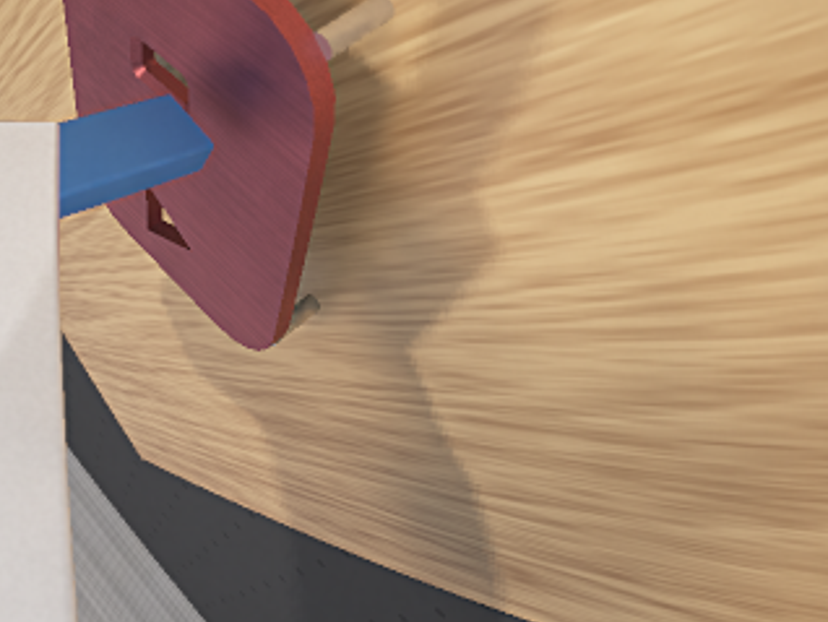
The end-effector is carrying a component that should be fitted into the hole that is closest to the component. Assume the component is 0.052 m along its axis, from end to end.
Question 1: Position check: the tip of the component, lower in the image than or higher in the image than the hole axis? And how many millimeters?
12.2 mm lower

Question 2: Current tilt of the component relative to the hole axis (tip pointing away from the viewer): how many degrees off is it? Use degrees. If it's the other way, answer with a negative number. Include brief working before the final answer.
If it were straight, the component would be seen about 64° from end-on
It's seen about 48° from end-on
Its tail end leans 64 - 48 = 16° toward the viewer, so its tip points away from the viewer
Final answer: 16

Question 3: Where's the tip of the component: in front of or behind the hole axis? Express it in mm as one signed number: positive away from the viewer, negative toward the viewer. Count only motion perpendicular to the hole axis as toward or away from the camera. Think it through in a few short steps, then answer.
Tip at [187, 131], hole at [158, 75]
Gap along the axis ≈ 4.8 mm
Pushed straight in, it lands at [205, 119]
Its miss has a component of 18.0 px toward the viewer
Scale that way ≈ 2.27 px/mm
Offset = 18.0 / 2.27 = 7.9 mm
Final answer: -7.9

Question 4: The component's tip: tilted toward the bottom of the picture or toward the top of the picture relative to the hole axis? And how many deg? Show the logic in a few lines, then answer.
Tip at [187, 131]
30 mm back along its center line: [61, 169]
If it were straight, that would be at [58, 210]
The difference has a component of 34.6 px toward the top of the picture
At about 5.71 px/mm, that's 34.6 / 5.71 = 6.1 mm
Its tail end leans asin(6.1 / 30) = 12° that way, so its tip points toward the bottom of the picture
Final answer: 12 degrees down
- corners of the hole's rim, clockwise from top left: [134, 40], [183, 81], [183, 111], [136, 70]
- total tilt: 20 degrees
